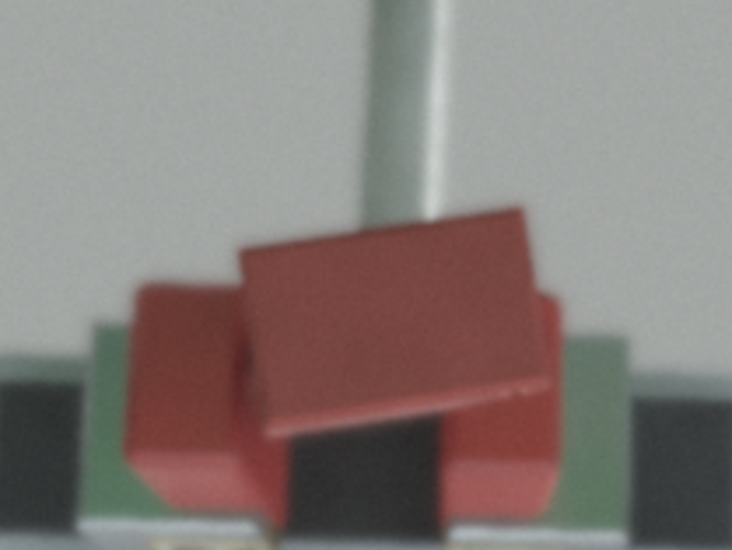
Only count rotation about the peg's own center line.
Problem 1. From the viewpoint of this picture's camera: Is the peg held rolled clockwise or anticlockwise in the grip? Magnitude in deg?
11° anticlockwise
